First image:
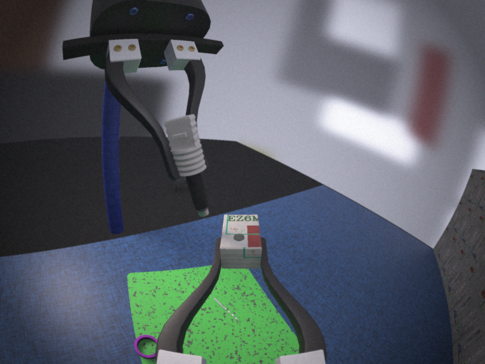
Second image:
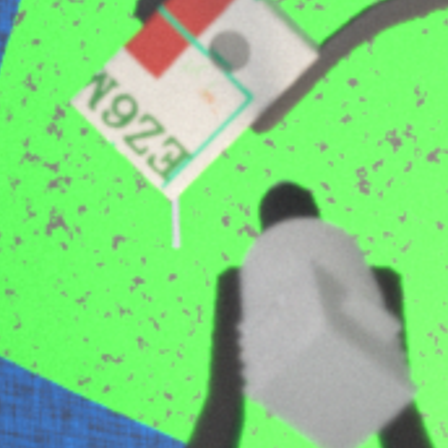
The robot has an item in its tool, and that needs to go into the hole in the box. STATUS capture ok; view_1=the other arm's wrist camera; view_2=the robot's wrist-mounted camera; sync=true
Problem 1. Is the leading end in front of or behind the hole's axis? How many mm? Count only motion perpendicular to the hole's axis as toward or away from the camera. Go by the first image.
Behind, 10 mm
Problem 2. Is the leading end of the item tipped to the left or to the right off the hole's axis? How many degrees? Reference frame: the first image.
Right, 8°
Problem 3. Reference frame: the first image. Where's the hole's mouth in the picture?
(239, 237)
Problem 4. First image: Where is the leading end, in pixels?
(204, 213)
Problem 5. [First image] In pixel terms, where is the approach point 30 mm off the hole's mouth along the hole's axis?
(238, 185)
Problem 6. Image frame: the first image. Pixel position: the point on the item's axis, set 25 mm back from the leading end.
(192, 171)
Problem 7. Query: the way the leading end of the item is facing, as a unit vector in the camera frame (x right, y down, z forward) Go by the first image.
[0.15, 0.89, 0.42]
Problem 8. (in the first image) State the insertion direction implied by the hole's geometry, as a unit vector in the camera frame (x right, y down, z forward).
[0.00, 0.92, 0.40]
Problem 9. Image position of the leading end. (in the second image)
(284, 197)
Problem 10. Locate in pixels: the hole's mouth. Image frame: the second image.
(229, 51)
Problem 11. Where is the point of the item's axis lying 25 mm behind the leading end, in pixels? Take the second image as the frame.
(303, 274)
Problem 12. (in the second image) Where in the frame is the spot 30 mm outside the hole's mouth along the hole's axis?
(203, 86)
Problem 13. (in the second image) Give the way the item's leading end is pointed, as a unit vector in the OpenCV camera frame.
[-0.11, -0.15, 0.98]
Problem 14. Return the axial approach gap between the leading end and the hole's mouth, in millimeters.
10 mm
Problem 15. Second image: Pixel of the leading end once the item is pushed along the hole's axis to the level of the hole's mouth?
(287, 178)
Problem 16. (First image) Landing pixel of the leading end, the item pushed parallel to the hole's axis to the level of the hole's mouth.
(205, 228)
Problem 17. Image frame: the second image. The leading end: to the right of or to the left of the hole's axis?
Right
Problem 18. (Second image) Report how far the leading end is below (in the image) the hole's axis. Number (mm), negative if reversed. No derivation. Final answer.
19
